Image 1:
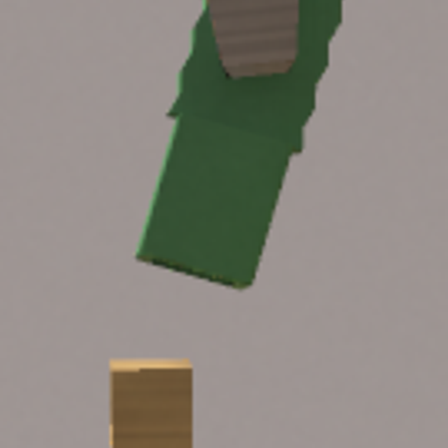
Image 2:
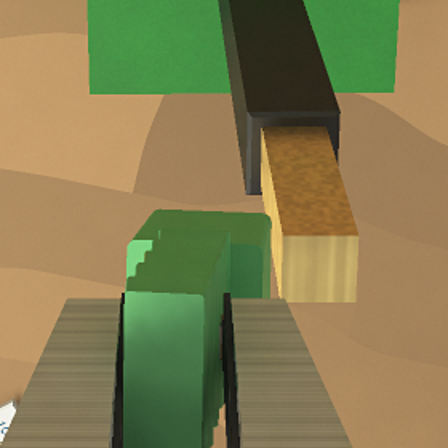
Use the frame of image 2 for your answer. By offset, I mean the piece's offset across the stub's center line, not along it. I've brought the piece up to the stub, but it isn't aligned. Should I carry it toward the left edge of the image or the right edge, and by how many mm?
The right edge, 12 mm
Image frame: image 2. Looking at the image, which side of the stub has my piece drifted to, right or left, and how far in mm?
Left, 12 mm
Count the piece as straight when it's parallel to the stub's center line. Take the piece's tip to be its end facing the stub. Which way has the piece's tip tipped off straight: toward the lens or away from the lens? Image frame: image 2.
Away from the lens, by 18°.
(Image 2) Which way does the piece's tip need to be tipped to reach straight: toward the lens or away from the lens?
Toward the lens, by 18°.
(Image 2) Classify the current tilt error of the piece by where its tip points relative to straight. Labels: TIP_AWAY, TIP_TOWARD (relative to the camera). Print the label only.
TIP_AWAY
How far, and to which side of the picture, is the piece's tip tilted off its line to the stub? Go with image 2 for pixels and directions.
5° to the right
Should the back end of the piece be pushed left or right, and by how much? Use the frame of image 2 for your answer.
Right, 5°
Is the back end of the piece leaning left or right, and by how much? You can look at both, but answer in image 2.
Left, 5°
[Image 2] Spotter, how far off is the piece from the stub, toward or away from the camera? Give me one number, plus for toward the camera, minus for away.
+7 mm
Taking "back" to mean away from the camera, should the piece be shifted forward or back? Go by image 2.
back
